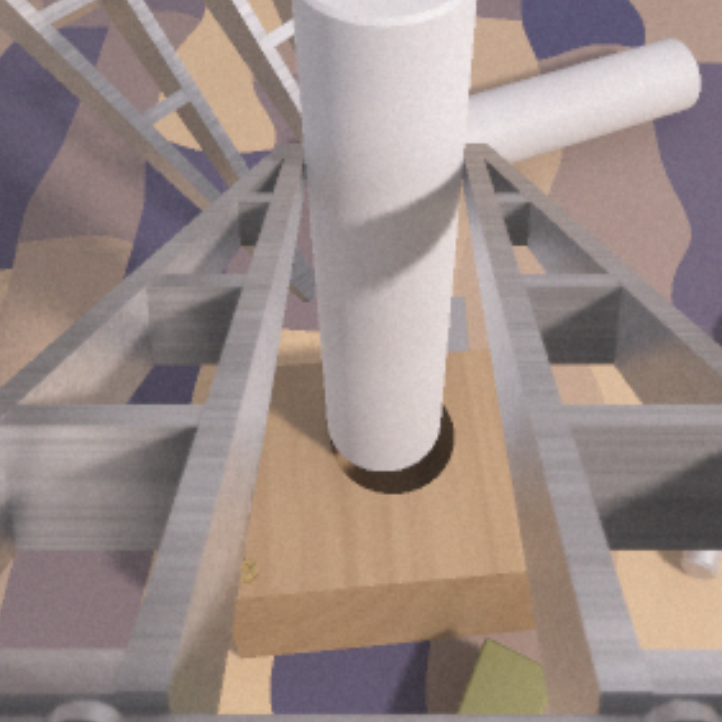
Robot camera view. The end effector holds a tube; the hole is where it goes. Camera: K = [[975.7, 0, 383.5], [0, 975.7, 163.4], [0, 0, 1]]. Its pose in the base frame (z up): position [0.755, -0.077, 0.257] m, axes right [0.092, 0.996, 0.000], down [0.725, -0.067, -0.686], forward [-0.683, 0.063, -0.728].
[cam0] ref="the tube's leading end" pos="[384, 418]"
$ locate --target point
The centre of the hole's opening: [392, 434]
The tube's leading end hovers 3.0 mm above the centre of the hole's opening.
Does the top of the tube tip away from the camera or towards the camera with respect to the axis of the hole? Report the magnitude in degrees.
0°
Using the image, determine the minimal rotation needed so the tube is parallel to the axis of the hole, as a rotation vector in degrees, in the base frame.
[0, 0, 0]
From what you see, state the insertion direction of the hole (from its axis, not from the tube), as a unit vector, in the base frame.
[0.00, 0.00, -1.00]
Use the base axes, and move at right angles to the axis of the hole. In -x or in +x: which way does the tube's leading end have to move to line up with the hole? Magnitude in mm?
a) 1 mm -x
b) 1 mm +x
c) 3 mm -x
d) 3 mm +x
d
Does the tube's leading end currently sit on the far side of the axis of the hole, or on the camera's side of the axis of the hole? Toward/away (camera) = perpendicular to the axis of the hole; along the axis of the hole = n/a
Far side
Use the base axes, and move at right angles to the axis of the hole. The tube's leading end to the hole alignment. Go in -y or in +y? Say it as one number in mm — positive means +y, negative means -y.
2
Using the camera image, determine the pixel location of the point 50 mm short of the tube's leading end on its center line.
[384, 297]
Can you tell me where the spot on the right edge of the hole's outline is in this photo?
[454, 435]
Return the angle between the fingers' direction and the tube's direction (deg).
65°
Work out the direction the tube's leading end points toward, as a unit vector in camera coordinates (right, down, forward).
[0.00, 0.69, 0.73]
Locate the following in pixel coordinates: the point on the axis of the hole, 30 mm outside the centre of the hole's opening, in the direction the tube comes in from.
[393, 368]
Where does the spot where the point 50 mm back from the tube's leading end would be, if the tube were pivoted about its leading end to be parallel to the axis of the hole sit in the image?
[384, 297]
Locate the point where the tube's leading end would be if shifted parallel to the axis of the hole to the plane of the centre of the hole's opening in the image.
[384, 424]
